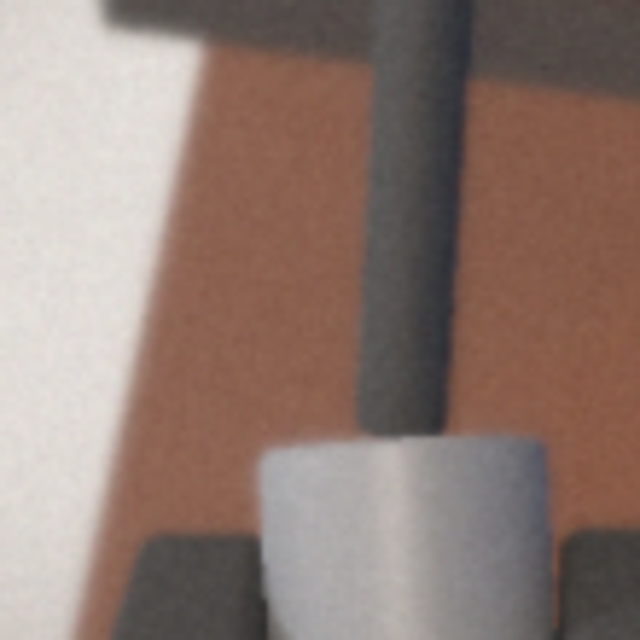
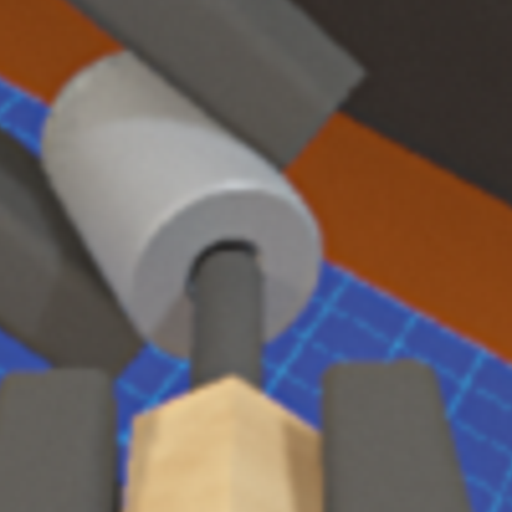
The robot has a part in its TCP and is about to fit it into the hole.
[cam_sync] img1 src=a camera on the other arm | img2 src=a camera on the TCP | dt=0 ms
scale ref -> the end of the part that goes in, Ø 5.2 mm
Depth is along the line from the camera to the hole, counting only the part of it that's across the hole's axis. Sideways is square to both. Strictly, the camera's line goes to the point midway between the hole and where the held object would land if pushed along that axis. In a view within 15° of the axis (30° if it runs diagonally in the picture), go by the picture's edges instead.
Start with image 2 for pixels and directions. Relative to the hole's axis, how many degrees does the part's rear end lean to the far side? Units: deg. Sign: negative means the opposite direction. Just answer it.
-16

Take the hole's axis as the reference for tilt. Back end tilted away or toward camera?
toward

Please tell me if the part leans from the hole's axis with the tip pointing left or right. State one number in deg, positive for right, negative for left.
14

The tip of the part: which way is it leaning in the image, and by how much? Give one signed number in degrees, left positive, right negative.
-14°

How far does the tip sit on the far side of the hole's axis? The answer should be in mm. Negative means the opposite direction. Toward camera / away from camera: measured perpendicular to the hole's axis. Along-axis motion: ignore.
0
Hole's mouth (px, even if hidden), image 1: [403, 445]
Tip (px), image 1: [401, 426]
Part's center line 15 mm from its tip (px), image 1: [416, 156]
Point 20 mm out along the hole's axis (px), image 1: [385, 83]
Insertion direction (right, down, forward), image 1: [0.05, 0.99, -0.14]
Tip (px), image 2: [229, 281]
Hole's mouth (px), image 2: [226, 275]
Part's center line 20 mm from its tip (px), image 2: [225, 402]
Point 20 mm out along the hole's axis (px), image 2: [321, 419]
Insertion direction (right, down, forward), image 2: [-0.35, -0.41, 0.84]
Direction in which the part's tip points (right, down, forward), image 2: [-0.01, -0.31, 0.95]
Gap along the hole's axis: 1 mm
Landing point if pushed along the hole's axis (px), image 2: [225, 274]
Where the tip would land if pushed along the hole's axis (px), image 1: [402, 445]

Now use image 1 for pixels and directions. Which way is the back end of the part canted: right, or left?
It's canted right.
